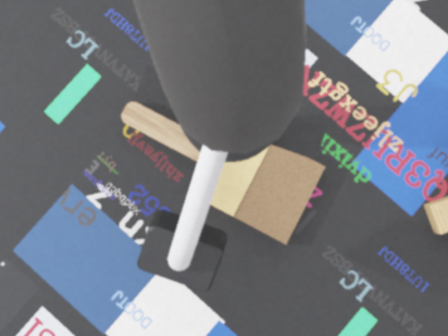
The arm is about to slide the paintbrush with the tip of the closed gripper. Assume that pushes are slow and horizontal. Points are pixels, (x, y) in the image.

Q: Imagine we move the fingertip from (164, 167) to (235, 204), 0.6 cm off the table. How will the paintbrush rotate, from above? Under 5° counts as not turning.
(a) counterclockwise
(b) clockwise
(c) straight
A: a
